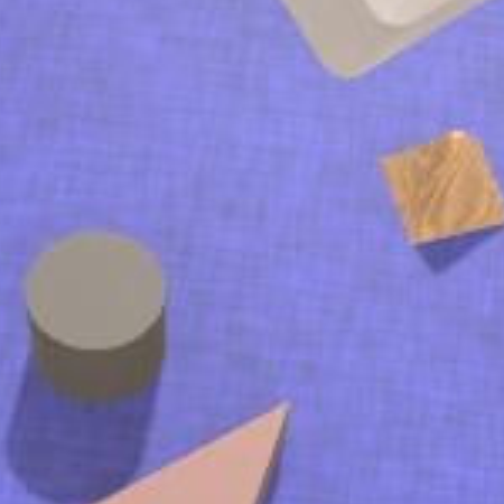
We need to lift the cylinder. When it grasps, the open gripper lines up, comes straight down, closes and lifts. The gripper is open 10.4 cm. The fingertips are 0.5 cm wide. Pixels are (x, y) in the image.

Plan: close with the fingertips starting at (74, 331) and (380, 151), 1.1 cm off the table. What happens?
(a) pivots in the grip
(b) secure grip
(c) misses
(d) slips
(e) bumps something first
e
